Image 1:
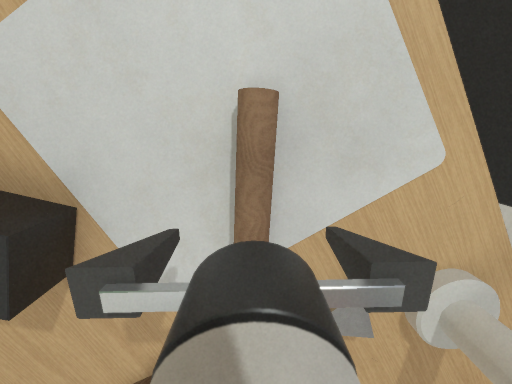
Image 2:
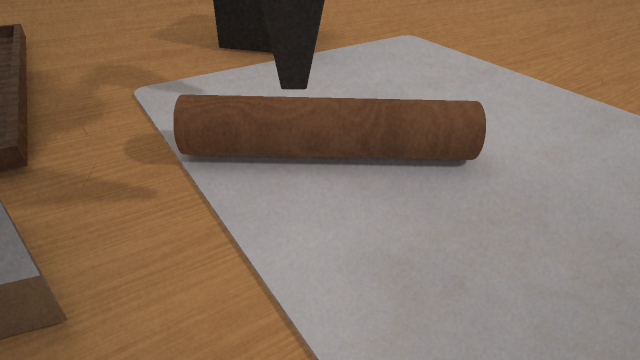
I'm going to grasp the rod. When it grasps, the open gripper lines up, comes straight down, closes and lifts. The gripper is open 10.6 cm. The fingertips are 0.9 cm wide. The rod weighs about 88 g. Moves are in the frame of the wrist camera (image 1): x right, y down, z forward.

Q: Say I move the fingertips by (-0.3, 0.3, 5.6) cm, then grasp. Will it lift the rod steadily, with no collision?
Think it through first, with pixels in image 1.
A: Open fingertips: (195, 226) and (304, 225)
Their height above the table: 1.1 cm
Way in: clear.
The fingers overlap it by 2.3 cm from their tips.
Width at the pads: 3.4 cm
Once gripped, the pads press on it head-on.
Weight: about 88 g
Center of mass: (253, 189), 3.8 cm horizontally from the middle of where it's gripped
The pads can hold that.
Answer: Yes
